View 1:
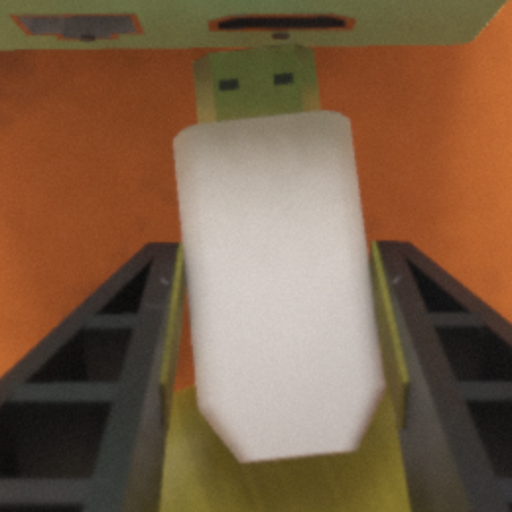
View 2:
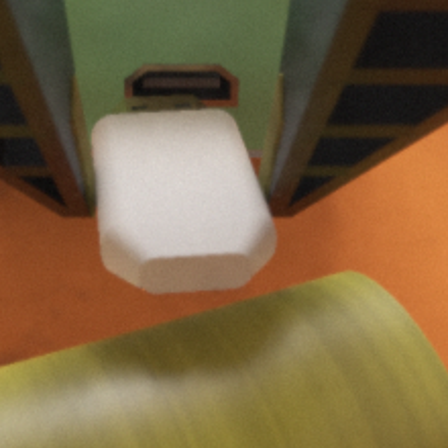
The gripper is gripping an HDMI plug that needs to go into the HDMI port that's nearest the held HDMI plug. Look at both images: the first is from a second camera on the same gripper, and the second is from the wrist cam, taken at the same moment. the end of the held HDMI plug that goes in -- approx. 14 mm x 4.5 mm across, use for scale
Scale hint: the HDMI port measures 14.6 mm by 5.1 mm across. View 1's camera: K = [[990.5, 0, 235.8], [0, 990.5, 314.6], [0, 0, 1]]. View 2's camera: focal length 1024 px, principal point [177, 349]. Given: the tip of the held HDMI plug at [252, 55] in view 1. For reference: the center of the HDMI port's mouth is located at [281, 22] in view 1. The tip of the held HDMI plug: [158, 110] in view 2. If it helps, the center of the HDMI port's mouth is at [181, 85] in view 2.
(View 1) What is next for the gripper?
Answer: Swing the HDMI plug's tail end 6 deg left and 13 deg farther from the camera, pivoting on its tip. Shift the HDMI plug 0.34 cm right and 0.19 cm closer to the camera. Then guide it straight in.
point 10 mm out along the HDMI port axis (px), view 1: [282, 111]
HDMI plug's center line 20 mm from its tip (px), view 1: [271, 221]
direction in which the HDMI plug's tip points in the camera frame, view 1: [-0.10, -0.97, 0.20]
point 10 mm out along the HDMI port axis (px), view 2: [181, 127]
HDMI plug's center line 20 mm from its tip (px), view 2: [172, 169]
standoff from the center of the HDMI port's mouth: 0.33 cm
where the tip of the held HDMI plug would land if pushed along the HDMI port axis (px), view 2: [159, 97]
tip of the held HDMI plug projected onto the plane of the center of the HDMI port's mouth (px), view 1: [252, 27]
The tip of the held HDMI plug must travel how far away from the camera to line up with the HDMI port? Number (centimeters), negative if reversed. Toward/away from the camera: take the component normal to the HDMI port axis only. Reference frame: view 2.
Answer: -0.20
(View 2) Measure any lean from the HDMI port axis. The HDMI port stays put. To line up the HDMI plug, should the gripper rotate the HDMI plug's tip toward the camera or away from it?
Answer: Rotate the tip 13° toward the camera.
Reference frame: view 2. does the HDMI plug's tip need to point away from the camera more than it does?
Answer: no
